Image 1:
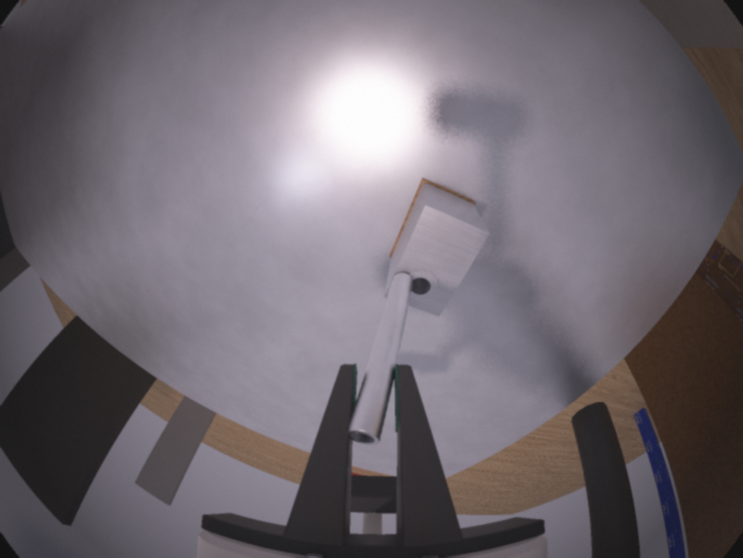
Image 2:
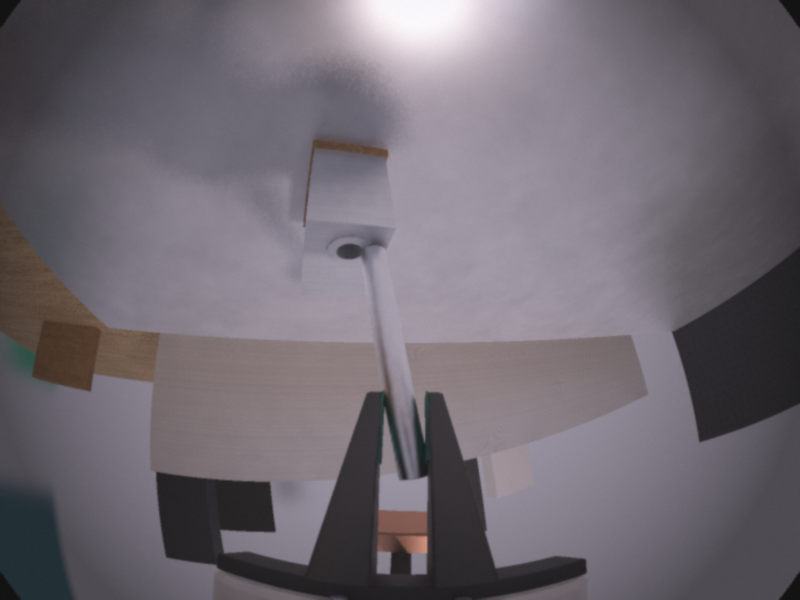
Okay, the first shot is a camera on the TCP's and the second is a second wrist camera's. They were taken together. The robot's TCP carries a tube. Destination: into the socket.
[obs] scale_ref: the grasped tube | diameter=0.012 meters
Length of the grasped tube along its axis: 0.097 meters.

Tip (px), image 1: [402, 281]
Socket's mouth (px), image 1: [420, 286]
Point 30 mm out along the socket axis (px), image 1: [419, 319]
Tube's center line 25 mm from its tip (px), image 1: [396, 308]
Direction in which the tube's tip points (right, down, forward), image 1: [0.22, -0.54, 0.81]
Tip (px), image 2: [373, 253]
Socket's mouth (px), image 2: [349, 251]
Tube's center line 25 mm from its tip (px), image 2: [381, 300]
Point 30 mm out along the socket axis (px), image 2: [352, 310]
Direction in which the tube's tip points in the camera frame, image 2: [-0.18, -0.88, 0.45]
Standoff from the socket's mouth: 0.5 mm
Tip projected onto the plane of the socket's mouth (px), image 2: [373, 252]
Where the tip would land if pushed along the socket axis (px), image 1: [402, 281]

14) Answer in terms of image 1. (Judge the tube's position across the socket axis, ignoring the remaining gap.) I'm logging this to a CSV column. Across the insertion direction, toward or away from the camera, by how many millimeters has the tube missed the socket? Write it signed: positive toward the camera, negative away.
2.9

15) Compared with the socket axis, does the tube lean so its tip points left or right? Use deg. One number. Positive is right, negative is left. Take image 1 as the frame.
+4

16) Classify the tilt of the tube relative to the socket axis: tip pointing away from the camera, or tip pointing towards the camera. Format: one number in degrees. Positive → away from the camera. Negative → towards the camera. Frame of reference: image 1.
0

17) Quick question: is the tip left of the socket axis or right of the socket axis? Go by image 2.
Right

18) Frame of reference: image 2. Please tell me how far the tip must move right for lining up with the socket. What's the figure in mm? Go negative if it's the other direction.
-10.8
